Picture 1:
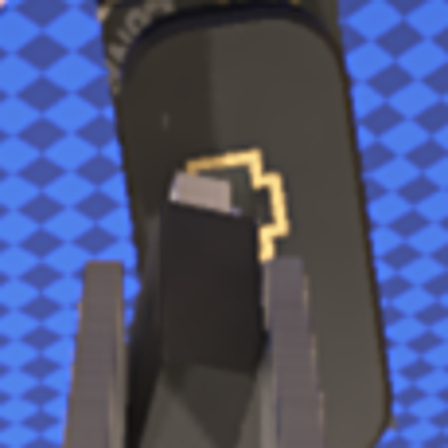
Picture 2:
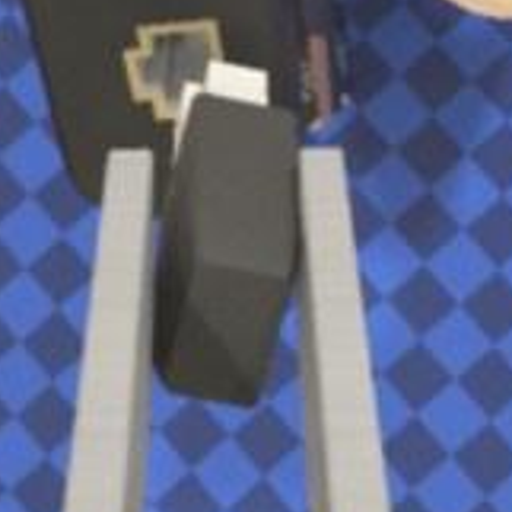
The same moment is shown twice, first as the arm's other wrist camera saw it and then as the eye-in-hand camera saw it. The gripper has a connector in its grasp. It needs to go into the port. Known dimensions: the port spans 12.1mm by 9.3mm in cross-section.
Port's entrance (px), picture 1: (230, 211)
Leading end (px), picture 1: (192, 216)
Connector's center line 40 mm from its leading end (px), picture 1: (192, 396)
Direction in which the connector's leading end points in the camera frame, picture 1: [-0.02, -0.34, 0.94]
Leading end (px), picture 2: (226, 109)
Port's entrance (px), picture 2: (185, 70)
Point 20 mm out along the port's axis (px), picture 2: (176, 187)
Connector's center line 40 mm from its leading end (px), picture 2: (227, 300)
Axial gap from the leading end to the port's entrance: 6.1 mm
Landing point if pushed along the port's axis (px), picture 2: (227, 75)
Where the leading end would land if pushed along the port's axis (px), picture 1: (190, 206)
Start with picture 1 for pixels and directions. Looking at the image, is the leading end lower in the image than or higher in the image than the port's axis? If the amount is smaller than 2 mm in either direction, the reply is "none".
none
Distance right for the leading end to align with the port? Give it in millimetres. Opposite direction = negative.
5.1
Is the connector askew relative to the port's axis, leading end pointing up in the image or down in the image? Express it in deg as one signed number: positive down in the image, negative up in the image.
-14
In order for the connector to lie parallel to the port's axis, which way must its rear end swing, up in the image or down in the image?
Up
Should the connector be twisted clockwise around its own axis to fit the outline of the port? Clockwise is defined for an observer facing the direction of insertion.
No
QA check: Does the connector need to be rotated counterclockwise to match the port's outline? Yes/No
Yes
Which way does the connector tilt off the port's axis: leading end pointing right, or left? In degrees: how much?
Right, 2°
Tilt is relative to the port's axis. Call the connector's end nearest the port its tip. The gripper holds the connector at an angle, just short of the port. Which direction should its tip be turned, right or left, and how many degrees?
Left, 2 degrees
